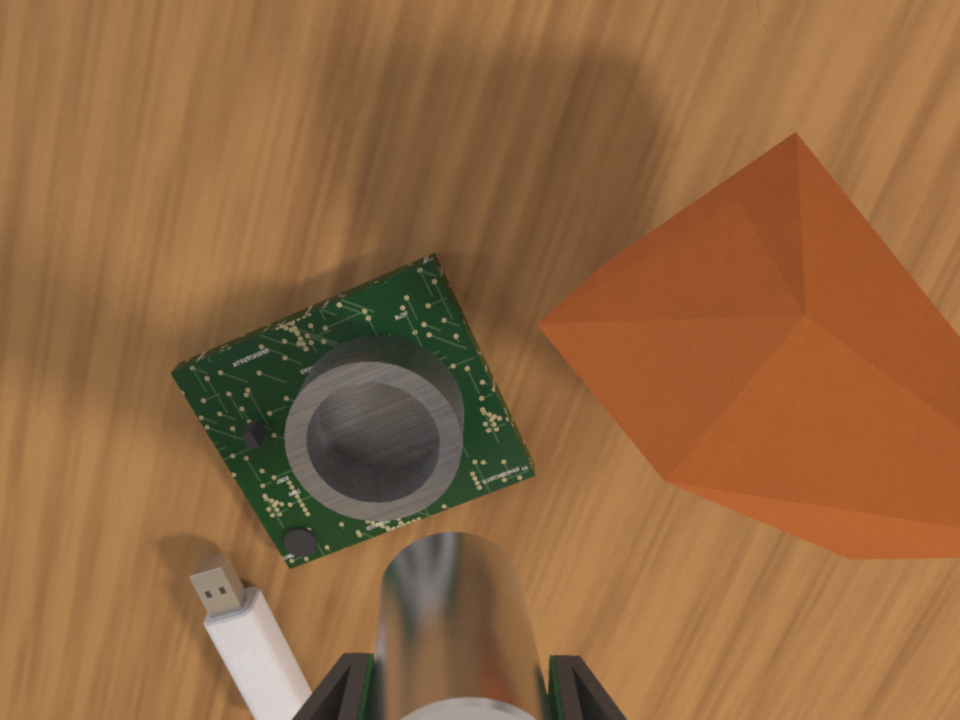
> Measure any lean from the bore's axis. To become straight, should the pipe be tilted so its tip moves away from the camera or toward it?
It should be tilted so its tip moves toward the camera.

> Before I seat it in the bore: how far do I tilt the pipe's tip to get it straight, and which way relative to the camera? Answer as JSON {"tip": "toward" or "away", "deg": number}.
{"tip": "toward", "deg": 5}

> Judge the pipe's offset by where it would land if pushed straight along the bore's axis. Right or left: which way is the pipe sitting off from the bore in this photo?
right

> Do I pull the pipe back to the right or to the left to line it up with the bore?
left

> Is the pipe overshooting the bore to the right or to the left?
right

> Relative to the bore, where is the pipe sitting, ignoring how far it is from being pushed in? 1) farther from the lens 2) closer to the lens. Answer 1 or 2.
1

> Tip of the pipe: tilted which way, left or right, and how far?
4° to the left

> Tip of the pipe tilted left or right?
Left

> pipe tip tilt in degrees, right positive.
-4
